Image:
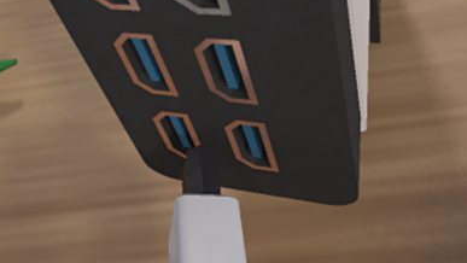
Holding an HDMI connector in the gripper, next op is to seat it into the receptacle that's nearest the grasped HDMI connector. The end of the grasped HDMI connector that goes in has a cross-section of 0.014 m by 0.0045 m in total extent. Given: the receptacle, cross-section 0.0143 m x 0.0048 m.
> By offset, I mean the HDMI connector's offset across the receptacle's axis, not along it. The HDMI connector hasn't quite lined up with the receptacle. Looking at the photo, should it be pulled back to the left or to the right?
It should be pulled back to the left.
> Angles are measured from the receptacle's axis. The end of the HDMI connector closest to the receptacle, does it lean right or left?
It leans left.
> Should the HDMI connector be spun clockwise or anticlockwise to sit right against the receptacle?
anticlockwise
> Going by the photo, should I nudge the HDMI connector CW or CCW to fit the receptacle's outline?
Nudge it 18.3° CCW.
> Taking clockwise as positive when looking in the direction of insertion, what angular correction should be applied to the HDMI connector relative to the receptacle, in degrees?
-18.3°
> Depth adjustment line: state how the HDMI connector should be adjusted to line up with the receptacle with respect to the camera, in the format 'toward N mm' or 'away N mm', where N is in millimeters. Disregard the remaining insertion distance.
toward 1 mm
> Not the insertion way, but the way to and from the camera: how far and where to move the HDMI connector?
1 mm closer to the camera
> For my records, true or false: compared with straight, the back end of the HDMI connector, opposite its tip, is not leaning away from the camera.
True
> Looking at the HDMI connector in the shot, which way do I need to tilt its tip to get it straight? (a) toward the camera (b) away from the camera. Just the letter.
a
